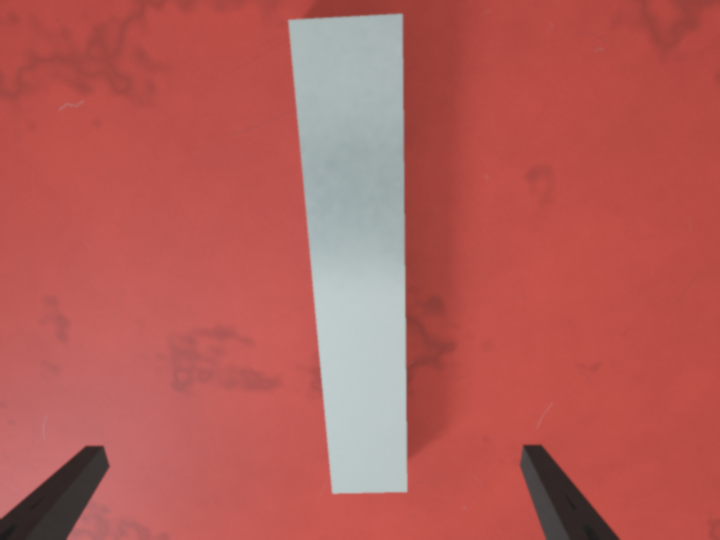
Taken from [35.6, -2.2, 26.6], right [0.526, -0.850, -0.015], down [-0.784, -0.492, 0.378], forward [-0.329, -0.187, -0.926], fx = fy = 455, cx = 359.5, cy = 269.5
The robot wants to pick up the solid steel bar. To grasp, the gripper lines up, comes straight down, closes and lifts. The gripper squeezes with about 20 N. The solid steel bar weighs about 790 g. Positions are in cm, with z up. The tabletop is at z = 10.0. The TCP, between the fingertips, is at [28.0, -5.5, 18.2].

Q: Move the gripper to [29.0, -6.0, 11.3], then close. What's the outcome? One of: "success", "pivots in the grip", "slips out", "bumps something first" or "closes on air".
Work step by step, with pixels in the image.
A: Open fingertips: [226, 304] and [491, 302]
Their height above the table: 1.3 cm
Way in: clear.
The fingers overlap it by 0.4 cm from their tips.
Width at the pads: 3.2 cm
Once gripped, the pads press on it head-on.
Weight: about 790 g
Center of mass: [360, 294], 0.1 cm horizontally from the middle of where it's gripped
The pads can hold that.
Answer: success

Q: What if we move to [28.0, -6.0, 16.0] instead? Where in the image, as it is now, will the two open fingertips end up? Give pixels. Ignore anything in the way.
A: [164, 404] and [510, 403]

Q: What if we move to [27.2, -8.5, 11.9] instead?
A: [260, 377] and [518, 376]
